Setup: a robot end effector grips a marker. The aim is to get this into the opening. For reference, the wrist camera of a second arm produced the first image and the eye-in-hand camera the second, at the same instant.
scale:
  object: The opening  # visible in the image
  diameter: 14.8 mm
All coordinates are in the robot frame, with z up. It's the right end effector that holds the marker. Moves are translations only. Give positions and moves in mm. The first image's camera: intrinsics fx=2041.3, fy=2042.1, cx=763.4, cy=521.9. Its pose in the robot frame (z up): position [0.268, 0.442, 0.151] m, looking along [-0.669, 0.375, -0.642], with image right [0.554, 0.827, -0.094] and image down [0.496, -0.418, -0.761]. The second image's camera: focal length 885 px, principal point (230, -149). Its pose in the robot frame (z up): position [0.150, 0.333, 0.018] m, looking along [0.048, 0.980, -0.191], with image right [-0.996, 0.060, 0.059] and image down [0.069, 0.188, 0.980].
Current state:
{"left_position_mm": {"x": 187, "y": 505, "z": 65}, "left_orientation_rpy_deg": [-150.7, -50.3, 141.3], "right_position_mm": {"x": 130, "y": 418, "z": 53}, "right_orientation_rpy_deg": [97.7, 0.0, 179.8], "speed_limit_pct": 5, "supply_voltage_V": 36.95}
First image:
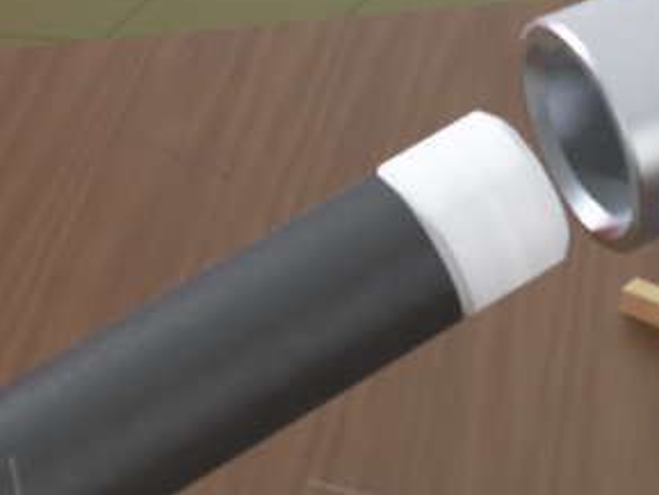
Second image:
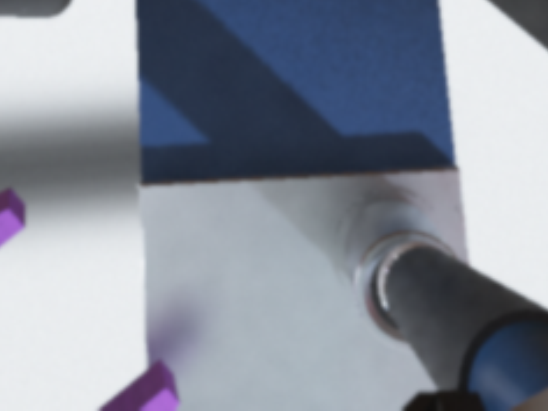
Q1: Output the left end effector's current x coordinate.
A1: 187 mm
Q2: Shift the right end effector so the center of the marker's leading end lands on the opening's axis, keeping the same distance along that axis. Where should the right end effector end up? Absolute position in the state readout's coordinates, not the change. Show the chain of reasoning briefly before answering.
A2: Now at {"x": 130, "y": 418, "z": 53}
Move by {"x": 1, "y": 0, "z": 2}
x: 130 + 1 = 131
y: 418 + 0 = 418
z: 53 + 2 = 55
So: {"x": 131, "y": 418, "z": 55}
